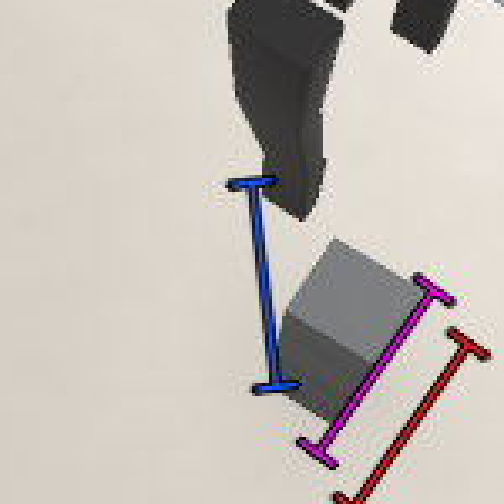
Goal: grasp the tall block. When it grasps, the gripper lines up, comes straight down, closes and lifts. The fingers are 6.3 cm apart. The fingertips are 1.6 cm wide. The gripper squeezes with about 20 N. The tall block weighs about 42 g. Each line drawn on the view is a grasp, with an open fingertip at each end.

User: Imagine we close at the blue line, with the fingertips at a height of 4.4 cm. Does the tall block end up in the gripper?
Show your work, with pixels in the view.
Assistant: Open fingertips: (251, 182) and (276, 387)
Way in: clear.
The fingers overlap it by 2.4 cm from their tips.
They only catch its edge, so the first finger pushes it aside.
Answer: No.
